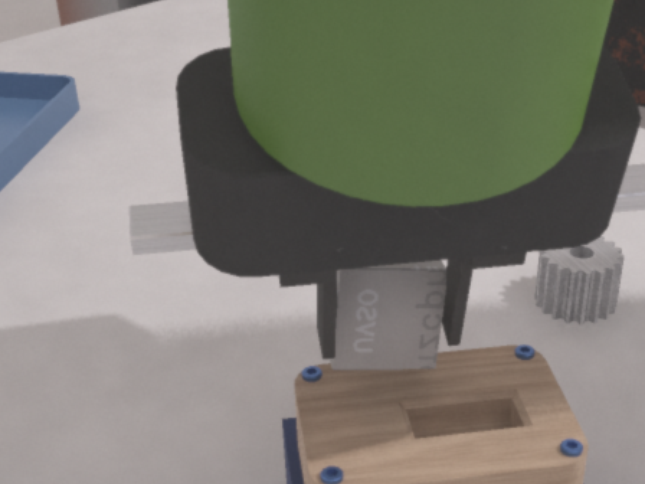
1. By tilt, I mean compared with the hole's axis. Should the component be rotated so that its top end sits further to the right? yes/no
no

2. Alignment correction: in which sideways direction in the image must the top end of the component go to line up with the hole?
Left

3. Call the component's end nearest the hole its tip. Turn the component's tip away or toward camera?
away

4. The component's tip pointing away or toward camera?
toward

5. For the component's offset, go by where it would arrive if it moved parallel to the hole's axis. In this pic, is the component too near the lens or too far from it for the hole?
Too far

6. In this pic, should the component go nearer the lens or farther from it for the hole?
Nearer

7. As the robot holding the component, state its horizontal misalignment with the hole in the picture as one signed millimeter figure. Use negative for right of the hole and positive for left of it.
+23.9 mm
